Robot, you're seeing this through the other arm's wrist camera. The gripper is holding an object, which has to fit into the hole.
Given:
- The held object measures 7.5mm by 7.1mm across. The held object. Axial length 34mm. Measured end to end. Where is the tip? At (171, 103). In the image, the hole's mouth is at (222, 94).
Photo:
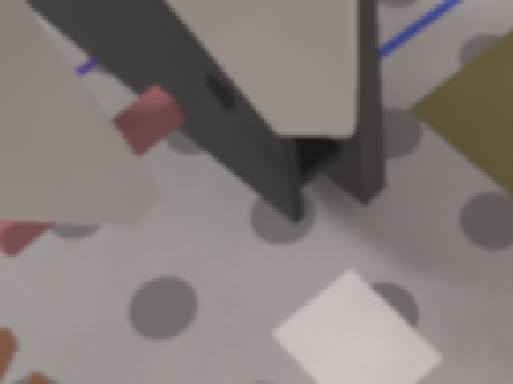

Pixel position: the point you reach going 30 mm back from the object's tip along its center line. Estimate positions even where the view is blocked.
(17, 223)

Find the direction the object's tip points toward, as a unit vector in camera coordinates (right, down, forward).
[0.69, -0.58, 0.44]

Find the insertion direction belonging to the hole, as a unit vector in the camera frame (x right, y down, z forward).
[0.69, -0.59, 0.42]

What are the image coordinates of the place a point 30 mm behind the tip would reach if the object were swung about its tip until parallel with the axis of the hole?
(18, 225)

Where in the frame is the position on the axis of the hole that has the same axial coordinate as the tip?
(187, 122)

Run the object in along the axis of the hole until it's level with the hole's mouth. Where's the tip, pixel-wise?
(205, 76)

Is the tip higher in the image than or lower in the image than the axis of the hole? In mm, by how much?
Higher, 4 mm
